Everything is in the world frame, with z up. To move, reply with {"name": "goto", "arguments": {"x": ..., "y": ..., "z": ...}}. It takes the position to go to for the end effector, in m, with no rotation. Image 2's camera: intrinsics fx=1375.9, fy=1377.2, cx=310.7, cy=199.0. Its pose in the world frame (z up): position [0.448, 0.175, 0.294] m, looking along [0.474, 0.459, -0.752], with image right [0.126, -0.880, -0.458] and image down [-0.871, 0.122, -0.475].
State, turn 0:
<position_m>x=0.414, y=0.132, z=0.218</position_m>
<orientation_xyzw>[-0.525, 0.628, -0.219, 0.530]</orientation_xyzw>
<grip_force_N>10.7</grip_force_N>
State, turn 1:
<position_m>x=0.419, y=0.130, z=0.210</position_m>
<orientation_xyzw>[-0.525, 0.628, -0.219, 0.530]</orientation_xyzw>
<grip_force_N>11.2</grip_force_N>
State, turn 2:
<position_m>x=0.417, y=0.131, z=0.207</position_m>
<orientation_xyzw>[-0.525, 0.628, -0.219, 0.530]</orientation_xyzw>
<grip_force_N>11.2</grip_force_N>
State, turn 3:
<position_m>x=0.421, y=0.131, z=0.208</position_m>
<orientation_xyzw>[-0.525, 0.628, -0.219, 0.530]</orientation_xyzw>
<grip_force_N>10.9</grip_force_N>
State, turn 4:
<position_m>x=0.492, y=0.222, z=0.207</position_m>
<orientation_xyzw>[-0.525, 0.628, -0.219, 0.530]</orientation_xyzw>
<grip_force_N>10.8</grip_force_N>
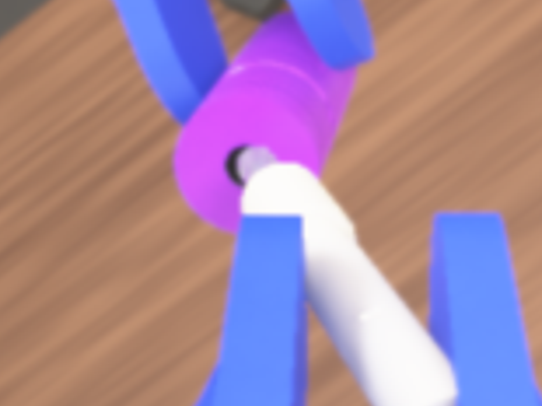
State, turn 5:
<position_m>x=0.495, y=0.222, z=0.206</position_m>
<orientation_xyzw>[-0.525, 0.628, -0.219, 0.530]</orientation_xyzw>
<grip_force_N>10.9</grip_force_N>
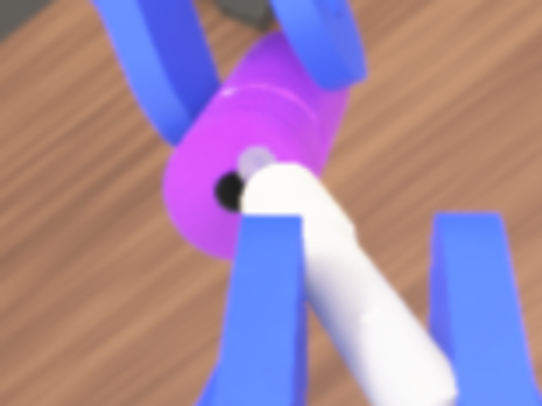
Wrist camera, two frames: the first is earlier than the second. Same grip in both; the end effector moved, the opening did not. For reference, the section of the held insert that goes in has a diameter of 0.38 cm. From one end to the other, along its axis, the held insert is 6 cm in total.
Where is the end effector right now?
x=0.495, y=0.222, z=0.206
